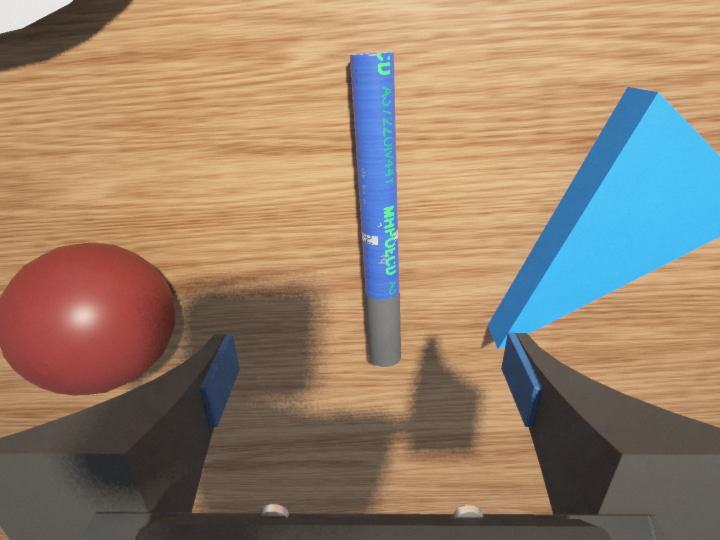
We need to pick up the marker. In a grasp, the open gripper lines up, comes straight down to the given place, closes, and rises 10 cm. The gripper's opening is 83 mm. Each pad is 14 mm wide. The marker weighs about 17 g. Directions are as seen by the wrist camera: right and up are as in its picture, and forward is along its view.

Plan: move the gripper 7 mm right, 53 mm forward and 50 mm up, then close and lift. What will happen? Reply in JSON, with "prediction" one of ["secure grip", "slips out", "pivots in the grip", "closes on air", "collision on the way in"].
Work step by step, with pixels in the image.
Open fingertips: (288, 213) and (478, 211)
Their height above the table: 6 mm
Way in: clear.
The fingers overlap it by 11 mm from their tips.
Width at the pads: 15 mm
Once gripped, the pads press on it head-on.
Weight: about 17 g
Center of mass: (379, 232), 8 mm horizontally from the middle of where it's gripped
The pads can hold that.
Answer: {"prediction": "secure grip"}

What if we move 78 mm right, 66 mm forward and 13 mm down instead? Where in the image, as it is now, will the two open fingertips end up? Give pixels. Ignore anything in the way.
(443, 352) and (622, 351)

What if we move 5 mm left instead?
(220, 351) and (487, 350)

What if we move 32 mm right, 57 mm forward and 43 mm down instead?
(344, 421) and (531, 421)
